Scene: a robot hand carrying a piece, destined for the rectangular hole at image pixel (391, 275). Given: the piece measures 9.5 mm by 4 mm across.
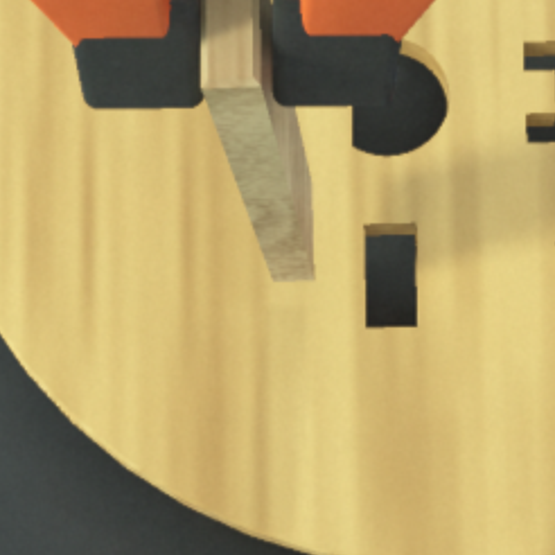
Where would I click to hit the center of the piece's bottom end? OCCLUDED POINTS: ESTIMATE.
[293, 234]
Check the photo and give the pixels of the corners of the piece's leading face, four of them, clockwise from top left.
[276, 191], [308, 190], [309, 277], [278, 278]
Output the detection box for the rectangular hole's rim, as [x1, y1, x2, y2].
[363, 222, 419, 328]
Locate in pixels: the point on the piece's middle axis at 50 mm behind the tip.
[237, 44]
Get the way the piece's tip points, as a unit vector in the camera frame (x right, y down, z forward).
[0.09, 0.07, 0.99]
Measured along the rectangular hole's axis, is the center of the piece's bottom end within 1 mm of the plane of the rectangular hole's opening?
No
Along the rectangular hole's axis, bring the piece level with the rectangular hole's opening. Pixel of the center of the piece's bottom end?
[295, 257]
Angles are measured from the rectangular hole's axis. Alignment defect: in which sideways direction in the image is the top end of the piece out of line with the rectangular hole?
Left
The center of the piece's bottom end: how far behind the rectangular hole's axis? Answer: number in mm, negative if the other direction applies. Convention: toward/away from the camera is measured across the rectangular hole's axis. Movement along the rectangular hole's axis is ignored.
1.9
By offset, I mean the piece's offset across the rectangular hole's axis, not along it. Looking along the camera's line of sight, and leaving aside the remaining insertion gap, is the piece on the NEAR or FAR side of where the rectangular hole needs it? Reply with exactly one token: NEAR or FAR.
FAR
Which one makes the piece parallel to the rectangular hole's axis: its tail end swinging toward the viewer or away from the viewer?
Away
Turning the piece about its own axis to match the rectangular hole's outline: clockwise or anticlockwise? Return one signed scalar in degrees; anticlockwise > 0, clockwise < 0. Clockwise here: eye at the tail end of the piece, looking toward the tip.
0
